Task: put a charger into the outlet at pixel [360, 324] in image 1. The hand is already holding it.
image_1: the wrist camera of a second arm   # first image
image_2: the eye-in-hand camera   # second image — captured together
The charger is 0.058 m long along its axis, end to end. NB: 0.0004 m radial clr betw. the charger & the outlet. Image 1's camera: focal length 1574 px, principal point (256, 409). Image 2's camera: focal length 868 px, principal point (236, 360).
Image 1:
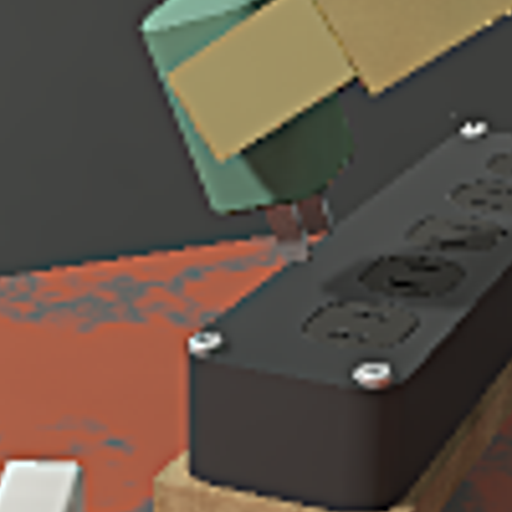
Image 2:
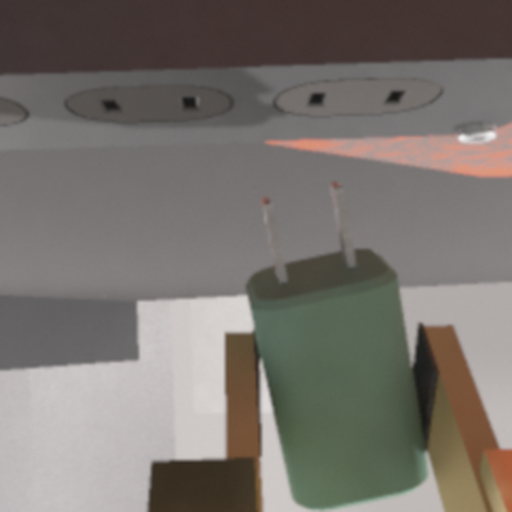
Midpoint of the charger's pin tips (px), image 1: (310, 247)
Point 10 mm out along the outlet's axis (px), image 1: (362, 279)
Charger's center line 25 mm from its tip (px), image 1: (270, 140)
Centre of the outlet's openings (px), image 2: (357, 98)
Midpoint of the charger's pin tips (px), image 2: (300, 191)
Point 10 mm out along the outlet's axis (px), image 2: (358, 160)
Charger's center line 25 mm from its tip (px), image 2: (325, 321)
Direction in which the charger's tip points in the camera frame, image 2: [-0.21, -0.92, -0.33]
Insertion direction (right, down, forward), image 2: [-0.03, -1.00, -0.03]
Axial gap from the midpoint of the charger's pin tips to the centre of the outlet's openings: 12.2 mm
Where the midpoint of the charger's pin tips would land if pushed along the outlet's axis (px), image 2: (298, 123)
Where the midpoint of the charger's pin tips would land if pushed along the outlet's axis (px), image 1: (309, 300)
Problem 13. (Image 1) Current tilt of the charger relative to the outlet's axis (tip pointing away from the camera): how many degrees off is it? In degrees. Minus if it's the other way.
4
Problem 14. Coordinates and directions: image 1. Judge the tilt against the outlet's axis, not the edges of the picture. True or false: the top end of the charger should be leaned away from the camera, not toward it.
True
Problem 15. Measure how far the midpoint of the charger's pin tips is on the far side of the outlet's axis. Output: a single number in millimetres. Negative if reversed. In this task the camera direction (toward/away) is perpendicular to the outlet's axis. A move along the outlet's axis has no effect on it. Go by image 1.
13.1
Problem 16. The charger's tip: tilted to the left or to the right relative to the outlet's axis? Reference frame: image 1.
Right
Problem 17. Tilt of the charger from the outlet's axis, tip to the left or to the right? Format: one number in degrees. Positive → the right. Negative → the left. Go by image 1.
21
